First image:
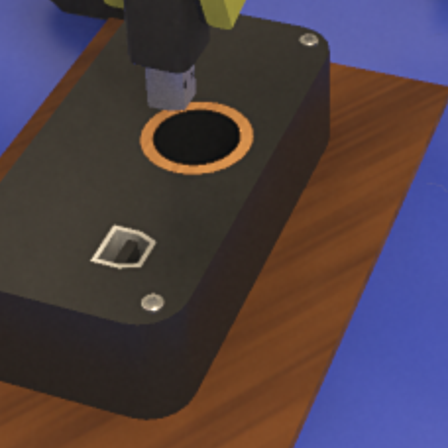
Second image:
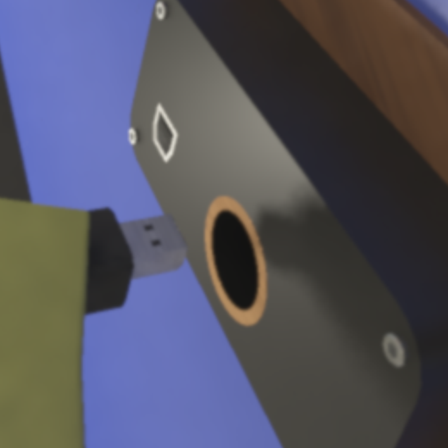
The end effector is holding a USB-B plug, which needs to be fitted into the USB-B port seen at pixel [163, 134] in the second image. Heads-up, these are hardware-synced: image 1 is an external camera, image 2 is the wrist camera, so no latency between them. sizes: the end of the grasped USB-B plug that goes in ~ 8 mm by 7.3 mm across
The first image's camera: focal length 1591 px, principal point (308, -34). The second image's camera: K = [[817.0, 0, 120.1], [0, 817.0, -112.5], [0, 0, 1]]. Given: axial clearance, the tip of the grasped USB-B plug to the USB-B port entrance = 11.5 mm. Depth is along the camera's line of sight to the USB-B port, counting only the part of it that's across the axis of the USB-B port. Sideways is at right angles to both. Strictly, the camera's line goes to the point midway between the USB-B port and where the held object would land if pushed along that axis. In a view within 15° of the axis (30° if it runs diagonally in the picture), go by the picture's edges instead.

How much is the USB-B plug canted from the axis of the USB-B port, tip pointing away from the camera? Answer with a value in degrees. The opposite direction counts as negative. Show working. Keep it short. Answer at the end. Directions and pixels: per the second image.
Tip at (176, 244)
10 mm back along its center line: (127, 253)
If it were straight, that would be at (127, 253)
The difference has a component of 0.0 px toward the camera
At about 1.97 px/mm, that's 0.0 / 1.97 = 0.0 mm
Its rear end leans asin(0.0 / 10) = 0° that way
Final answer: 0
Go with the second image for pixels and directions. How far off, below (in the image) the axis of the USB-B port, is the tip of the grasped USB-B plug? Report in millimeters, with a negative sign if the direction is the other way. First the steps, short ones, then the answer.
Tip at (176, 244), USB-B port at (163, 134)
Gap along the axis ≈ 11.5 mm
Pushed straight in, it lands at (229, 233)
Its miss has a component of 107.5 px down in the image
Scale that way ≈ 5.08 px/mm
Offset = 107.5 / 5.08 = 21.2 mm
Final answer: +21.2
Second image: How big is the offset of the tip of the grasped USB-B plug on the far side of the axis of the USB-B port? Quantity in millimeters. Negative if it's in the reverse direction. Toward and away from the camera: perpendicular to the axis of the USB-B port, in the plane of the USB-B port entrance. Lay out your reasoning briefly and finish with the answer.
The second image: tip at (176, 244), USB-B port at (163, 134)
The first image: tip at (173, 99), USB-B port at (125, 248)
Let g be the gap along the axis, d the offset away from the second image's camera, and s the offset downward in the second image
s ≈ 21.2 mm
In the second image it looks 0.5 mm out along the axis: 0.91 g + 0.41 d - 0.02 s = 0.5
In the first image it looks 27.9 mm out along the axis: 0.73 g - 0.64 d + 0.23 s = 27.9
Solving: g = 11.4 mm, d = -23.0 mm
Final answer: -23.0
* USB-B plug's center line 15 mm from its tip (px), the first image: (169, 37)
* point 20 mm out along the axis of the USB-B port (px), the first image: (117, 166)
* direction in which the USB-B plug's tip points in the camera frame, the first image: [0.01, 0.83, 0.55]
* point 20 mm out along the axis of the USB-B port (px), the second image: (80, 146)
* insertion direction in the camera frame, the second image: [0.92, -0.01, 0.39]
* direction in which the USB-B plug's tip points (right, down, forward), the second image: [0.92, -0.01, 0.39]
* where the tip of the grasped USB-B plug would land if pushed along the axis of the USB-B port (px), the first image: (176, 143)
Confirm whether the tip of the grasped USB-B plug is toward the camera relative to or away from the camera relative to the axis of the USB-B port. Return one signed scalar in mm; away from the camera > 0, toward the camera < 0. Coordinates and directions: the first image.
+28.9
